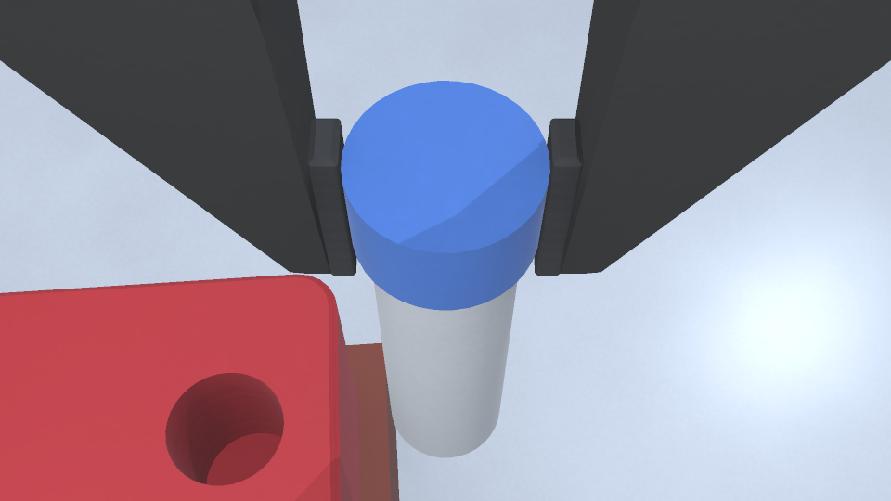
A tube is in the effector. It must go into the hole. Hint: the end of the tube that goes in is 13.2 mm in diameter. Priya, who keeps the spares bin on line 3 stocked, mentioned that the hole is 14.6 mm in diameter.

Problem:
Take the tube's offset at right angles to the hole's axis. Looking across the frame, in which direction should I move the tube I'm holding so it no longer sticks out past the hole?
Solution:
To the left.
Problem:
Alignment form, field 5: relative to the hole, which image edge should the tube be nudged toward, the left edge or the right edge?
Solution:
Left edge
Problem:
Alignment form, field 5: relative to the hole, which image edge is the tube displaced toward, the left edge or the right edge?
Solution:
Right edge
